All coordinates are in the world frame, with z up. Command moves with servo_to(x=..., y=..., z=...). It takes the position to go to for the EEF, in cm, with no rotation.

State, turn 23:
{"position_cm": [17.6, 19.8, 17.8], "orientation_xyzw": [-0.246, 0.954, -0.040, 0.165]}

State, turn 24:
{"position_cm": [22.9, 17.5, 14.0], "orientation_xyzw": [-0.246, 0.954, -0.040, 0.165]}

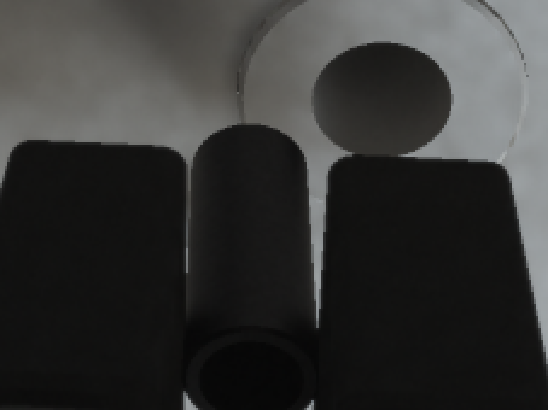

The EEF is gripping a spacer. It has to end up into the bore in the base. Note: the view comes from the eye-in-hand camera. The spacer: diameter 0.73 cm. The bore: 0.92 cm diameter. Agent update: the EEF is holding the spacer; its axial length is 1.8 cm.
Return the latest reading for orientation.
[-0.246, 0.954, -0.040, 0.165]

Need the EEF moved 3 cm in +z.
servo_to(x=22.9, y=17.5, z=17.0)
